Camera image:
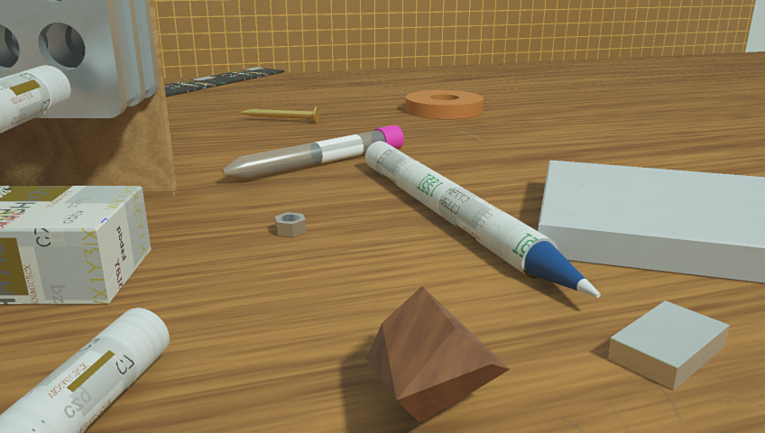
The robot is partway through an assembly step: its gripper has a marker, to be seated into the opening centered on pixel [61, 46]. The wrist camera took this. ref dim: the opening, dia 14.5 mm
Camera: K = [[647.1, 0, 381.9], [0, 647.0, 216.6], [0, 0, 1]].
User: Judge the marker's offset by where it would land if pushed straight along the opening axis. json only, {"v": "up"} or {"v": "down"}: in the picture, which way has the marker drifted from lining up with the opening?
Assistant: {"v": "down"}
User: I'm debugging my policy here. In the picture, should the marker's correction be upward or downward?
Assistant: Upward
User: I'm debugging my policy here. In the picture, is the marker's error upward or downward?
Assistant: Downward
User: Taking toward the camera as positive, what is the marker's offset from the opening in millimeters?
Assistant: -4 mm
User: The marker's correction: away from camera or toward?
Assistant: Toward the camera.
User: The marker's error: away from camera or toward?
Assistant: Away from the camera.
